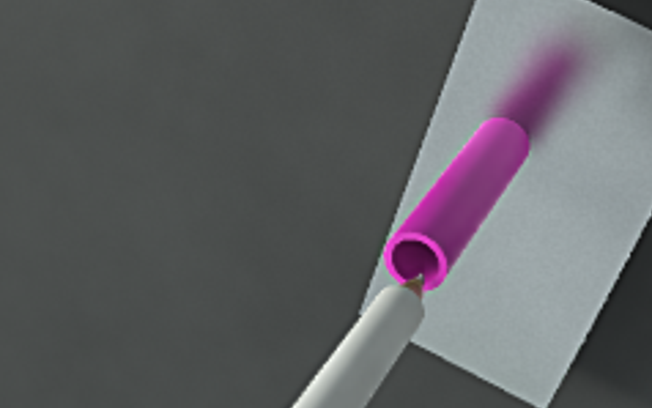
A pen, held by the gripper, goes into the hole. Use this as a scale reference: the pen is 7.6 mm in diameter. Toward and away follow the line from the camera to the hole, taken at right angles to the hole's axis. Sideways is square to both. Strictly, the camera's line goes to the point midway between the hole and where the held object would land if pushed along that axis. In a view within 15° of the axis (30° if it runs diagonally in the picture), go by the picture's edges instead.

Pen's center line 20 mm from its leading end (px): (377, 339)
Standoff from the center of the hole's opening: 0 mm
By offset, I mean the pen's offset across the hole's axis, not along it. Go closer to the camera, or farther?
Closer.
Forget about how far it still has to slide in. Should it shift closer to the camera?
Yes
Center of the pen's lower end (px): (422, 277)
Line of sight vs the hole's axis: 37°
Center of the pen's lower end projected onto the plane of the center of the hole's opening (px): (422, 276)
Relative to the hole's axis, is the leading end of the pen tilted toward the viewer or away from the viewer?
Away
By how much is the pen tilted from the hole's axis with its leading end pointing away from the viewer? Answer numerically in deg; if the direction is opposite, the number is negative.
4
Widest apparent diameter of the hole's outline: 52 px
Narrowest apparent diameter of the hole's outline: 41 px
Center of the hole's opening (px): (415, 262)
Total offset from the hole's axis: 3 mm
